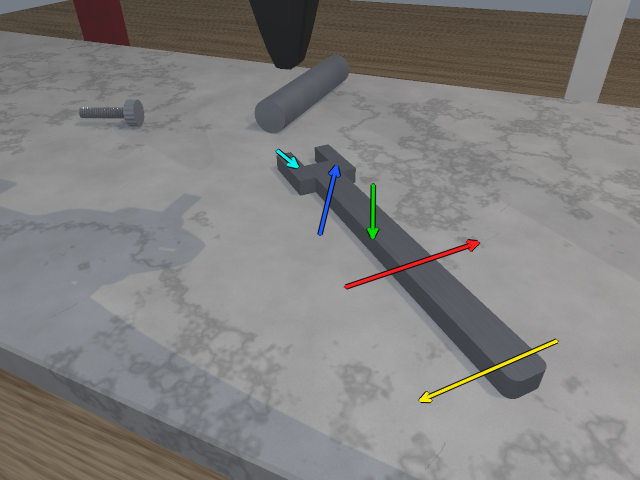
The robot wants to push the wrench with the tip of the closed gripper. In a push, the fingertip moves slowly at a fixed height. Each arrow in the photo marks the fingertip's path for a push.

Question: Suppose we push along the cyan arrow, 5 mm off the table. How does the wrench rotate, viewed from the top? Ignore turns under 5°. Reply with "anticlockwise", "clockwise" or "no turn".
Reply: no turn
